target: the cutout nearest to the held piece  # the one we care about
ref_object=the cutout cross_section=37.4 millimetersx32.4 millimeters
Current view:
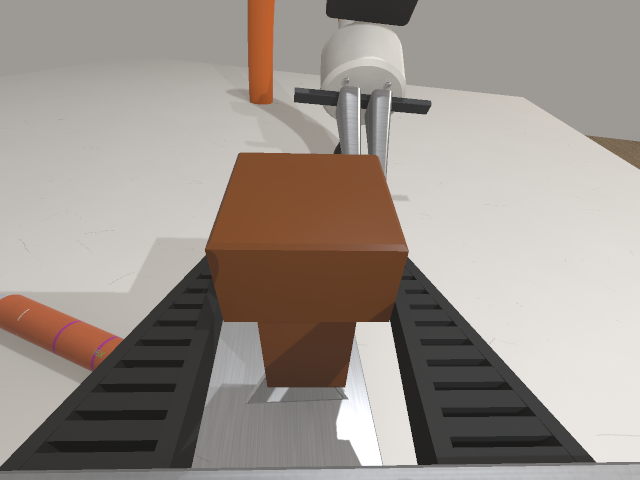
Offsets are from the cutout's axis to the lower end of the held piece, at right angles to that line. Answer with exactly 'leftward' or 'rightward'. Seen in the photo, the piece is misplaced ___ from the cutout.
rightward

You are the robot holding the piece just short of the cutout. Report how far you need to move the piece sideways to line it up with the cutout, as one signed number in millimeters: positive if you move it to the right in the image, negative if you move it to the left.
-4 mm

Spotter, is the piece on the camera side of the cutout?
No

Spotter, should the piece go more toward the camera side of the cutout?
Yes

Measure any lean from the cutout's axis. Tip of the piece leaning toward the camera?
No

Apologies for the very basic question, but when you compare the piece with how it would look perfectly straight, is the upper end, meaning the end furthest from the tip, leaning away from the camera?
No

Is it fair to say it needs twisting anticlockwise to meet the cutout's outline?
Yes

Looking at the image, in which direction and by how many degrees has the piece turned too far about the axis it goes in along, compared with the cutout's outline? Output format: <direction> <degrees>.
clockwise 3

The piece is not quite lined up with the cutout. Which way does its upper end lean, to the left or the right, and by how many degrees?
To the left, 2°

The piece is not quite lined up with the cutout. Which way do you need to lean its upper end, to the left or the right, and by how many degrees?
To the right, 2°
